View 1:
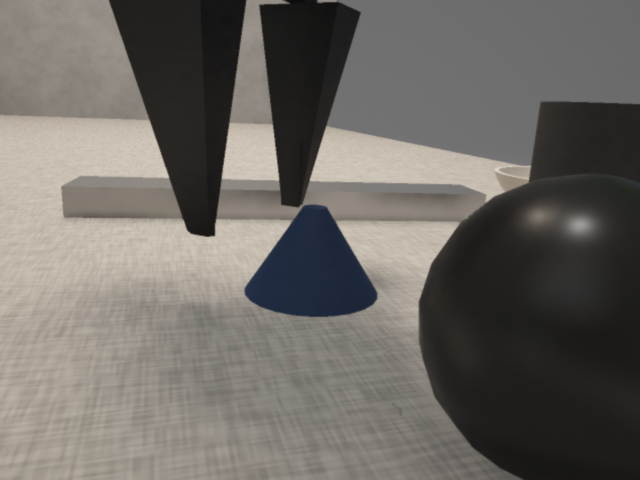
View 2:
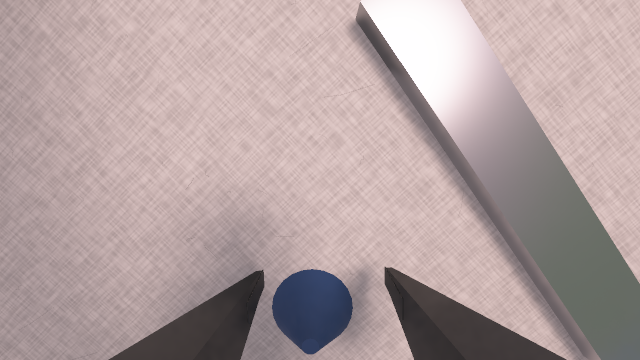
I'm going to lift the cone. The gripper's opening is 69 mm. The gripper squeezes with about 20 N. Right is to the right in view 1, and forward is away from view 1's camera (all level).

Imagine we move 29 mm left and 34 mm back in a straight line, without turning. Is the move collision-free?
Yes
